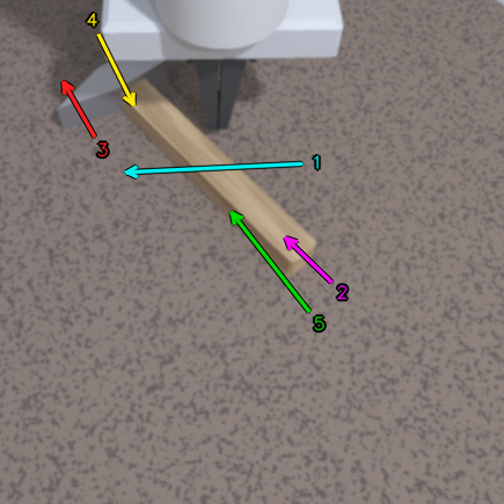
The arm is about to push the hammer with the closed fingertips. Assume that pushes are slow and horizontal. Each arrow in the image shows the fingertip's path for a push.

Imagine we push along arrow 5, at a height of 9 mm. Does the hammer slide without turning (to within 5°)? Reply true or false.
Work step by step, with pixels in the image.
The push goes from [308, 311] to [232, 213].
In the image, it goes mostly up.
The center of mass is at [134, 88].
The push's line passes through the center of mass.
Pushing up, through the center of mass, slides it with almost no turn.
Answer: true
